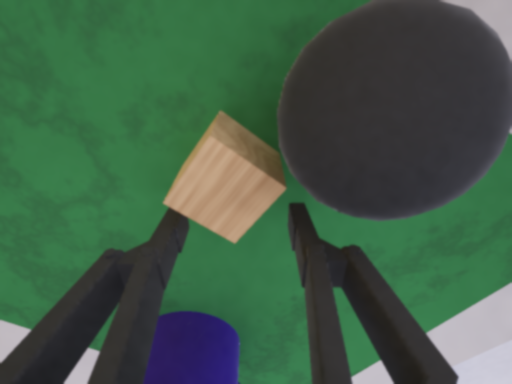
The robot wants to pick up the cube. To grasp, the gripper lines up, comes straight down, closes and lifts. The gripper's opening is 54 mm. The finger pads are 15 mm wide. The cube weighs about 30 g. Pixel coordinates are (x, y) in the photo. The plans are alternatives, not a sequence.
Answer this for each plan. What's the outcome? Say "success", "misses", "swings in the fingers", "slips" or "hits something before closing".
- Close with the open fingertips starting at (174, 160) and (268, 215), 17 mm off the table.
success
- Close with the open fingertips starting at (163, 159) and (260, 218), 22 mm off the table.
success
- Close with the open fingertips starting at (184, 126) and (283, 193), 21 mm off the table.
success
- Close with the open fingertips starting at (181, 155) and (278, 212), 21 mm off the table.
success
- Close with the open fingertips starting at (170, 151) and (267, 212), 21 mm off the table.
success
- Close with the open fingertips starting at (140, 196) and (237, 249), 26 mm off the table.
misses
